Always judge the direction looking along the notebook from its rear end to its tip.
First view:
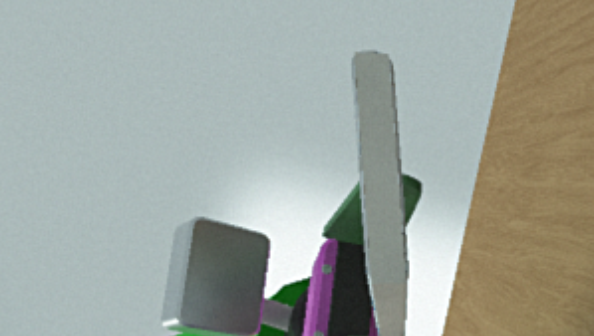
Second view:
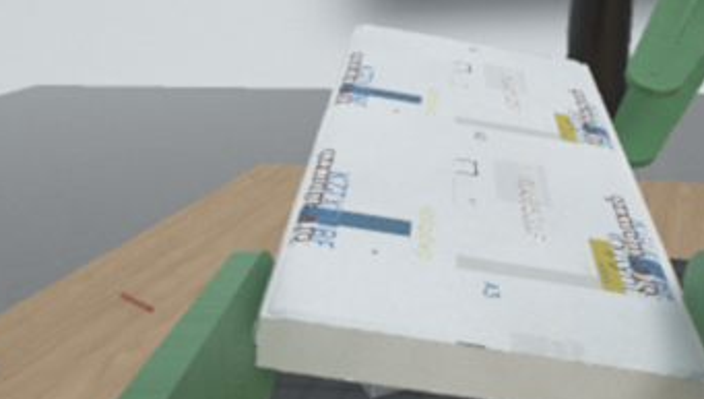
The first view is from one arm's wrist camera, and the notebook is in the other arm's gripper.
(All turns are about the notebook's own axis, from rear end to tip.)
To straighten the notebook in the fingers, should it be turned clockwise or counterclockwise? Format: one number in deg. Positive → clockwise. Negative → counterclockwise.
-9.9
